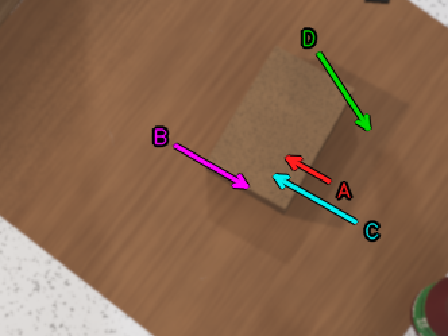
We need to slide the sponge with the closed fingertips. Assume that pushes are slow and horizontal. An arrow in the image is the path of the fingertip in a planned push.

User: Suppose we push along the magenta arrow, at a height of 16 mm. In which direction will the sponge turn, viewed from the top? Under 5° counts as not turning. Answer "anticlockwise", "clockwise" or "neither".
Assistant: anticlockwise
